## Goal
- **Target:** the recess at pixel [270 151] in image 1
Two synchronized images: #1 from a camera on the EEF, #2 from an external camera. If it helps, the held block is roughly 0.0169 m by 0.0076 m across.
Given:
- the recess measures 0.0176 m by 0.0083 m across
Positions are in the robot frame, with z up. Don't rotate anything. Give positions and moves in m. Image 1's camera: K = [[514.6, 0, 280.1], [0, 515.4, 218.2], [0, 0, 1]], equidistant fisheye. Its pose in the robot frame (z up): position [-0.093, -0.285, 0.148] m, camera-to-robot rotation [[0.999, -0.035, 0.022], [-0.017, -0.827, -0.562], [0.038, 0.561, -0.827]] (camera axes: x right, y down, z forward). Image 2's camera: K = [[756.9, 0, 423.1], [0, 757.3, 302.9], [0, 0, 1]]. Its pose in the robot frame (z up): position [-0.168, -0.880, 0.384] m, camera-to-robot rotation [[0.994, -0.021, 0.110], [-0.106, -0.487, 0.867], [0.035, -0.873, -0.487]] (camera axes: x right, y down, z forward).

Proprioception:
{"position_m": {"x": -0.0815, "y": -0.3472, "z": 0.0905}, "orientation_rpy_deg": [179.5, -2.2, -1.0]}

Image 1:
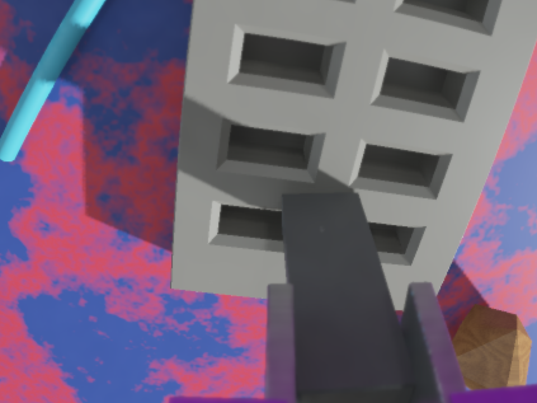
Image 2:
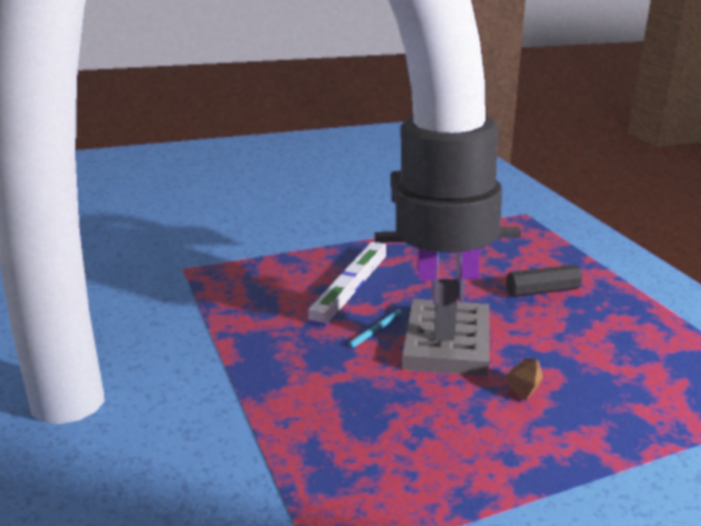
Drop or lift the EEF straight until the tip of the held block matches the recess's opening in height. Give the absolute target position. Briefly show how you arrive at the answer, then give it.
Now at {"x": -0.0815, "y": -0.3472, "z": 0.0905}
Move by {"x": 0.0000, "y": 0.0000, "z": -0.0002}
x: -0.0815 + 0.0000 = -0.0815
y: -0.3472 + 0.0000 = -0.3472
z: 0.0905 - 0.0002 = 0.0903
=> {"x": -0.0815, "y": -0.3472, "z": 0.0903}
